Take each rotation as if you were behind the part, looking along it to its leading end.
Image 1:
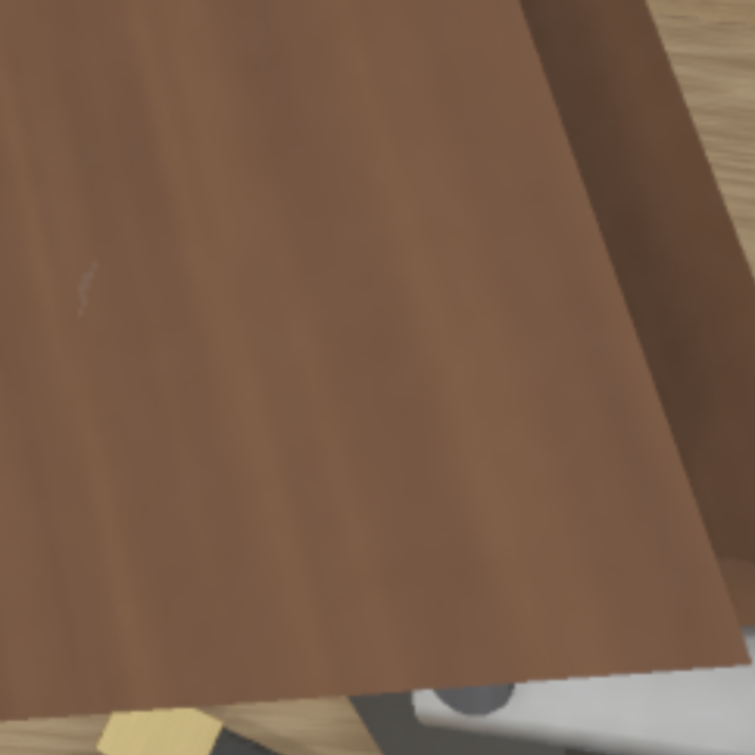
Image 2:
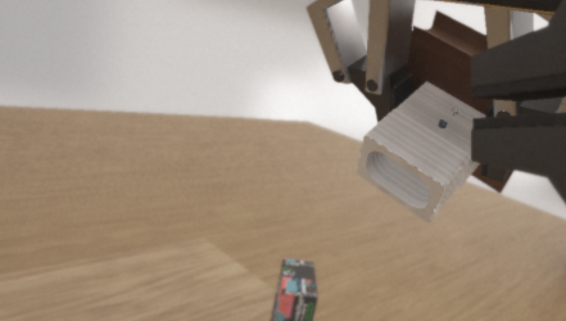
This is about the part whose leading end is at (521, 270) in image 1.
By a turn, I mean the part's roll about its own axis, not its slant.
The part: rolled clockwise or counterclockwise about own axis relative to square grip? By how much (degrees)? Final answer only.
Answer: counterclockwise, 18.2°
